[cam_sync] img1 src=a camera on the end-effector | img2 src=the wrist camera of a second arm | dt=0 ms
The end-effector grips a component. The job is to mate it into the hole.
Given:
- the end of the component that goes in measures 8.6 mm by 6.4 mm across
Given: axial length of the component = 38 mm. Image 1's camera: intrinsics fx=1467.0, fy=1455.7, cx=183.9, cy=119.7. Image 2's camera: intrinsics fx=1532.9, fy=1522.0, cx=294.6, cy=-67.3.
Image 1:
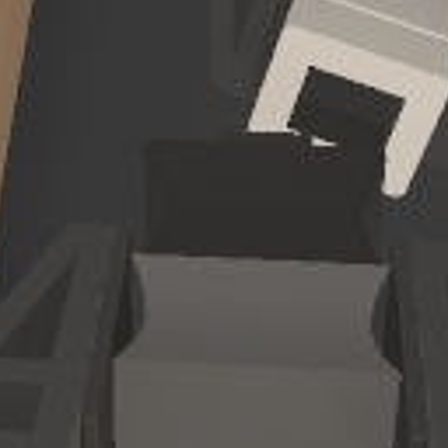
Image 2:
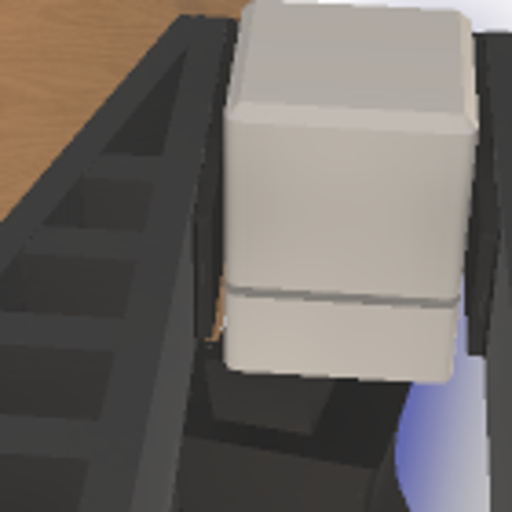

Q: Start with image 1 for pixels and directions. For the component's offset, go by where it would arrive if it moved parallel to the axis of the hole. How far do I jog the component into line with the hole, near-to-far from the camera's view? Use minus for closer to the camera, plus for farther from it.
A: -3 mm

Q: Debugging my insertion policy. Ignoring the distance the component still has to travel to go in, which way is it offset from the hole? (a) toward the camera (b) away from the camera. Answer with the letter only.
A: b

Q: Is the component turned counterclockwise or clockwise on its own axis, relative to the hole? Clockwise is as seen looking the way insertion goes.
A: counterclockwise

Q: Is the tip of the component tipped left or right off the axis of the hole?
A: left

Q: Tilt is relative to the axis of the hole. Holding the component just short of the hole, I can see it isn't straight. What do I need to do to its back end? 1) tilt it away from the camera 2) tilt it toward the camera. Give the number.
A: 1
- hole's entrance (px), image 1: (345, 113)
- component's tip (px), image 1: (264, 159)
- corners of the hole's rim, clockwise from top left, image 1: (309, 65), (406, 99), (380, 160), (285, 127)
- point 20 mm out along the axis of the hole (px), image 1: (317, 230)
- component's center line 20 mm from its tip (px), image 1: (259, 284)
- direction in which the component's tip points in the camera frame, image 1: [0.07, -0.50, 0.87]
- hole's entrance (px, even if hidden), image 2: (341, 306)
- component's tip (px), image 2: (266, 340)
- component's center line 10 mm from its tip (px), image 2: (280, 431)
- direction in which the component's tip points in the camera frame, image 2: [-0.11, -0.89, -0.44]
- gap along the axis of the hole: 7 mm
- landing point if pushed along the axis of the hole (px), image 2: (267, 273)
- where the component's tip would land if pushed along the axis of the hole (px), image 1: (277, 119)

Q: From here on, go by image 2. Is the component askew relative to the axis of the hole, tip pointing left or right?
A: left

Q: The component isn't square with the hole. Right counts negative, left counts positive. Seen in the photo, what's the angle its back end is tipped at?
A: -7°
